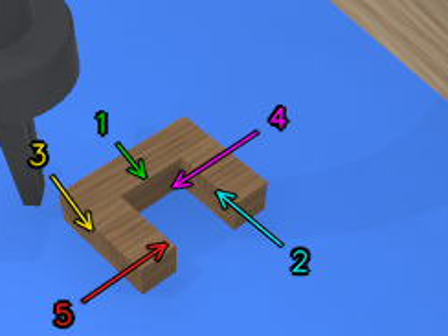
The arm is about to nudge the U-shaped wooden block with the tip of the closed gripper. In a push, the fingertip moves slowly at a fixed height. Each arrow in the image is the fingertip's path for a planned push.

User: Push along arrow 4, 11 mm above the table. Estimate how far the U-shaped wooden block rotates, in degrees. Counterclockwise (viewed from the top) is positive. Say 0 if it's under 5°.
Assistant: 0
